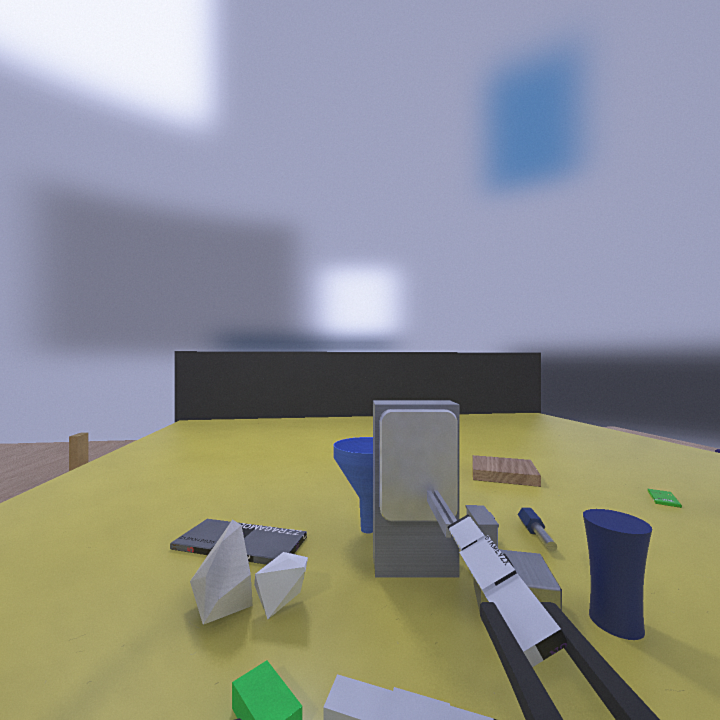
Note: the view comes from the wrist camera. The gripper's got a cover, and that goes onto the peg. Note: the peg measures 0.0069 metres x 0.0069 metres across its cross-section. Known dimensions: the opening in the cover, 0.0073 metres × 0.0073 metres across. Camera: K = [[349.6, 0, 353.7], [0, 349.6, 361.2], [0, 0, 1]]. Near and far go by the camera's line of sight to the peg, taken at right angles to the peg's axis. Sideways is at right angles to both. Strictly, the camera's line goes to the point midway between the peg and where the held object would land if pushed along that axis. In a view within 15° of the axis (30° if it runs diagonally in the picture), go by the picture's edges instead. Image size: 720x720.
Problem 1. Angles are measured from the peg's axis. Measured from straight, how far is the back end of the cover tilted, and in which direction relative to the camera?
9°, away from the camera
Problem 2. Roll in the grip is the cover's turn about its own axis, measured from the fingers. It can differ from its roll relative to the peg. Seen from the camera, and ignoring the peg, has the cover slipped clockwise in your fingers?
No
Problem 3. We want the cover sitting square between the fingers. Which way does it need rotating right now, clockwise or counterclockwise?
It needs rotating clockwise, by 29°.
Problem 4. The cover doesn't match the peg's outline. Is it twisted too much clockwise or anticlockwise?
anticlockwise
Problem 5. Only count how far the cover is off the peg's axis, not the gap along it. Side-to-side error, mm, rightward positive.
4.6 mm
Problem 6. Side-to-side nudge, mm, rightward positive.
-4.6 mm
